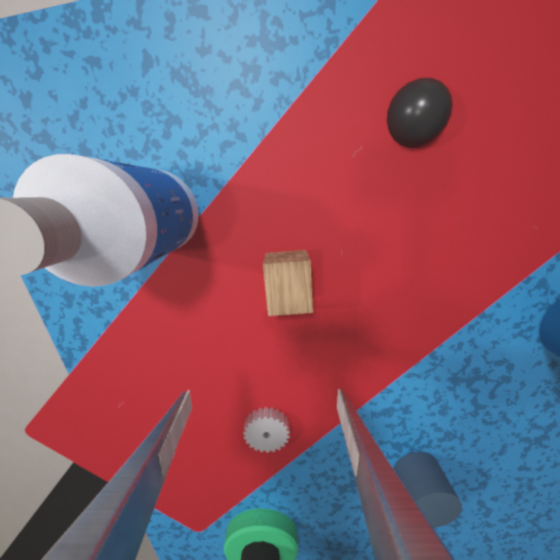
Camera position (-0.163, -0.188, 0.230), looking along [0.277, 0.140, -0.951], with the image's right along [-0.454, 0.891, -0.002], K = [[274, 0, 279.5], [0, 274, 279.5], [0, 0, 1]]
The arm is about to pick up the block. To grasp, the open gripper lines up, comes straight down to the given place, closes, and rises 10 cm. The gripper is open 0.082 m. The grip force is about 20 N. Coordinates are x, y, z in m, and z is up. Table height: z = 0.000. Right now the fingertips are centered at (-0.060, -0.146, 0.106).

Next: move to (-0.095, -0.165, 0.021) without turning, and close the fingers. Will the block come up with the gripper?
Yes

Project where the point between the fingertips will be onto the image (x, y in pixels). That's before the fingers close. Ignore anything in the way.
(267, 282)
